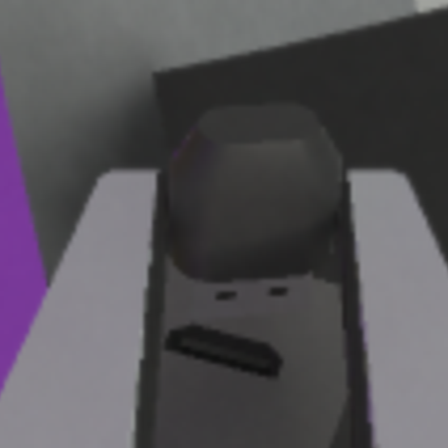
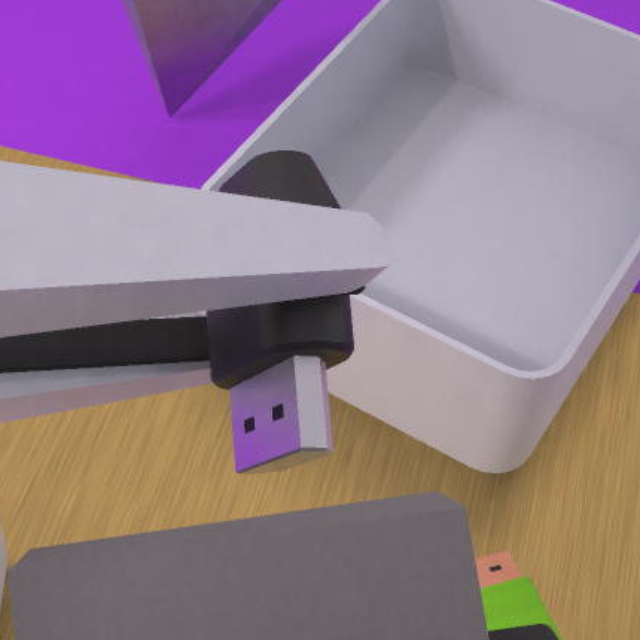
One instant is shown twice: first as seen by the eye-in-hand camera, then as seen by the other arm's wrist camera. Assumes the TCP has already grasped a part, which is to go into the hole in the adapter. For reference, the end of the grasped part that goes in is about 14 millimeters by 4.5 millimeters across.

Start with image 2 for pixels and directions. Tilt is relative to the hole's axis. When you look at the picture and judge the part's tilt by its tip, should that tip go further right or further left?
The tip should go further right.
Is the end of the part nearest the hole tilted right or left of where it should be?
left
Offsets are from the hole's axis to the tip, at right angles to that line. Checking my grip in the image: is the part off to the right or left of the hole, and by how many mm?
Right, 3.4 mm
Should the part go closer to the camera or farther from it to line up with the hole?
Farther
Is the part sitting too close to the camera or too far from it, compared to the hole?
Too close
